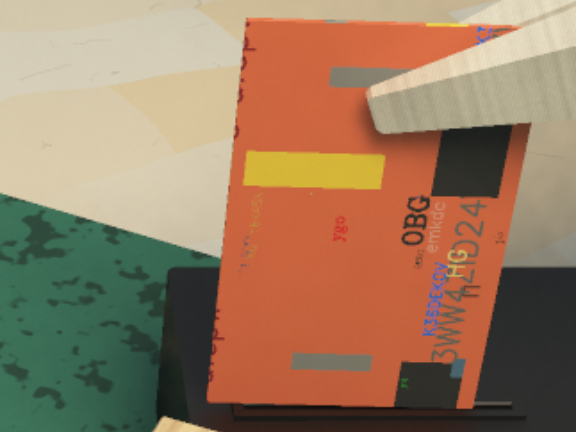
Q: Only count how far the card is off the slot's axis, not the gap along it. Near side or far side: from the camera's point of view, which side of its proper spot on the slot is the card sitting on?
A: Near side
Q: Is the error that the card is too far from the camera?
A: No
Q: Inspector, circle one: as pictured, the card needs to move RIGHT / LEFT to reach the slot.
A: Right
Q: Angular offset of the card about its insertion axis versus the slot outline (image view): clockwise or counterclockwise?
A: clockwise
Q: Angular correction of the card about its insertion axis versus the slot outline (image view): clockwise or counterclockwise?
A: counterclockwise
